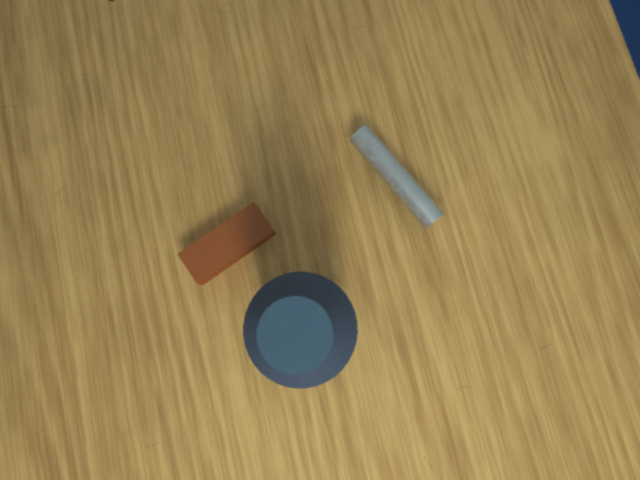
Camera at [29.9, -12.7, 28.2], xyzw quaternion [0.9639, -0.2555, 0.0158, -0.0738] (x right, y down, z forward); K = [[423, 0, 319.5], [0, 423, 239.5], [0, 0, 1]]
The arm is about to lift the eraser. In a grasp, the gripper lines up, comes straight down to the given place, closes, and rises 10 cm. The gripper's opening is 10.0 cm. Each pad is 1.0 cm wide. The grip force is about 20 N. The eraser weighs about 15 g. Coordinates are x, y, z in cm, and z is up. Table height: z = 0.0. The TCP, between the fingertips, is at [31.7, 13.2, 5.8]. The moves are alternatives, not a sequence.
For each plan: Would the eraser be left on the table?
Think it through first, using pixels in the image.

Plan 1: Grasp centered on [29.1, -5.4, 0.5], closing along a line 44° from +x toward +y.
Open fingertips: [235, 286] and [281, 145]
Their height above the table: 0.5 cm
Way in: clear.
The fingers overlap it by 0.8 cm from their tips.
They meet a corner or a slope.
That's too steep for friction to hold.
Answer: Yes

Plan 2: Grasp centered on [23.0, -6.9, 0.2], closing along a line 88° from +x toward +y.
Open fingertips: [157, 213] and [222, 347]
Their height above the table: 0.2 cm
Way in: clear.
The fingers overlap it by 1.1 cm from their tips.
They only catch its edge, so the first finger pushes it aside.
Answer: Yes
